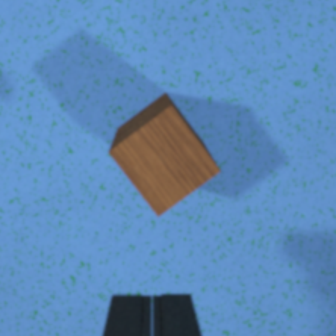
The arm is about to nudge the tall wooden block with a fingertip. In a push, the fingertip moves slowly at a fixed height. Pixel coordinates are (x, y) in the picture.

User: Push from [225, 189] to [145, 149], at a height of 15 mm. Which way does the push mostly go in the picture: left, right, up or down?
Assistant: left

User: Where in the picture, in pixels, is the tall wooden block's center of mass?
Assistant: [162, 146]

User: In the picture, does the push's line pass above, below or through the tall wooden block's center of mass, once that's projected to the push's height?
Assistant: Below it

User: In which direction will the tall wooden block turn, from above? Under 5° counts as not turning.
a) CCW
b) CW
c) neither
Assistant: b
